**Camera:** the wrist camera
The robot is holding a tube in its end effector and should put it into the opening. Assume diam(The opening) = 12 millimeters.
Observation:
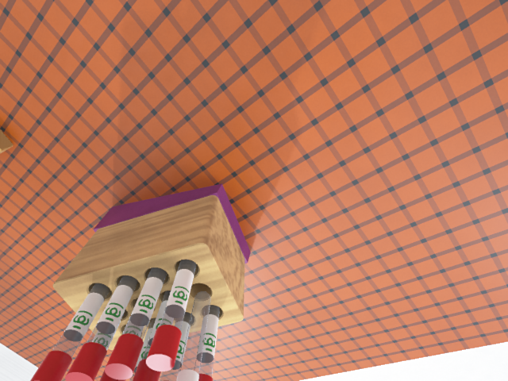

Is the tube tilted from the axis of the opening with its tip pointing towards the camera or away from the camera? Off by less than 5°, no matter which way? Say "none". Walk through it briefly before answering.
If it were straight, the tube would be seen about 48° from end-on
It's seen about 48° from end-on
Its tail end leans 48 - 48 = 0°
So: none
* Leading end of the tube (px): (203, 293)
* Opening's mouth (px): (199, 292)
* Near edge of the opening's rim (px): (201, 284)
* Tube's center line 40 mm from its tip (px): (189, 370)
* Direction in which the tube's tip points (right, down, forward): [0.00, -0.47, 0.88]
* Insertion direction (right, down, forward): [0.00, -0.47, 0.88]
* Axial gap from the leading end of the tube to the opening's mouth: 0.2 mm
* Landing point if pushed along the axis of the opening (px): (203, 293)
